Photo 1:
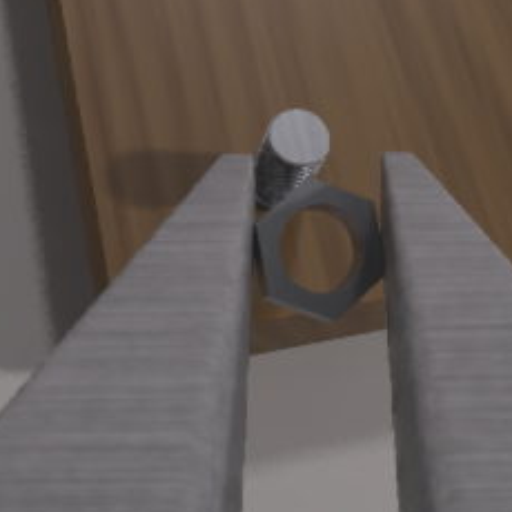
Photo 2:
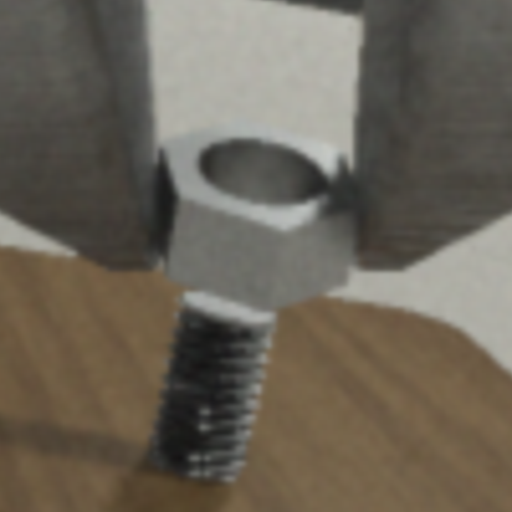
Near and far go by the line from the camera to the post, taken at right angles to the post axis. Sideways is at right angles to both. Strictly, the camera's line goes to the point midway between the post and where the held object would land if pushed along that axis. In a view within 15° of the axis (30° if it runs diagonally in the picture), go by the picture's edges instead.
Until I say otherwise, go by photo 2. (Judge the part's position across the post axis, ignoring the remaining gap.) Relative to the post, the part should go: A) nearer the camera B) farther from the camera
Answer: B
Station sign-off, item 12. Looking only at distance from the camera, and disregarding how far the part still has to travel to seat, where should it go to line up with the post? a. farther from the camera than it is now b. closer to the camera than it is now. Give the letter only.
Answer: a
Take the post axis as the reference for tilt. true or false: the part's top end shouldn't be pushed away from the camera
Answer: false
